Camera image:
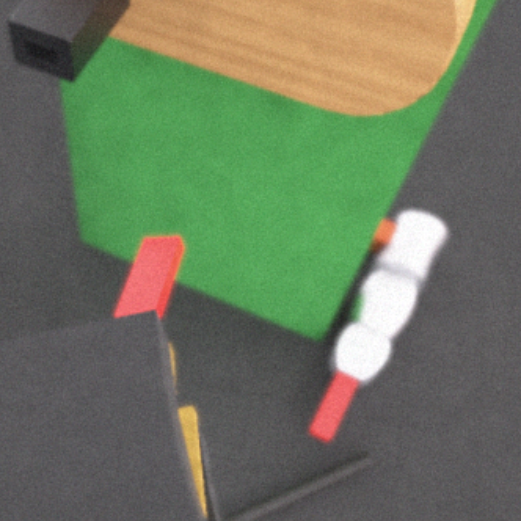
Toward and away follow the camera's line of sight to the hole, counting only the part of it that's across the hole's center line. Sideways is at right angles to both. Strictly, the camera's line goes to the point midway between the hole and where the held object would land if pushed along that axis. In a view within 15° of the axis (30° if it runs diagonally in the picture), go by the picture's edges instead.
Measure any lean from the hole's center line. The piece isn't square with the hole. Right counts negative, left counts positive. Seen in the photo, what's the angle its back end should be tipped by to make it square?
5.6°
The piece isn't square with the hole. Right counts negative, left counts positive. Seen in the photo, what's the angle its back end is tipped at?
-5.6°
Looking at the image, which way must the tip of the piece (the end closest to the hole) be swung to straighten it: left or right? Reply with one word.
right
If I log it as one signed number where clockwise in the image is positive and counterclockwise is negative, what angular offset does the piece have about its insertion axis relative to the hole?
-22.1°
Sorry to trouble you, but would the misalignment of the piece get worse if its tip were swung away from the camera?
Yes
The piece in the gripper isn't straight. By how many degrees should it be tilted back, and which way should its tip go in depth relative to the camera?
13.0°, tip toward the camera
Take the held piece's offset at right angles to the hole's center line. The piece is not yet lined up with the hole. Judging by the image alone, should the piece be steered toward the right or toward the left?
Toward the left
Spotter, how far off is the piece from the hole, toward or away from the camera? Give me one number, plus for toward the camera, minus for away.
+13.0 mm
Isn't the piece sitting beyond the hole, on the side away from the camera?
No
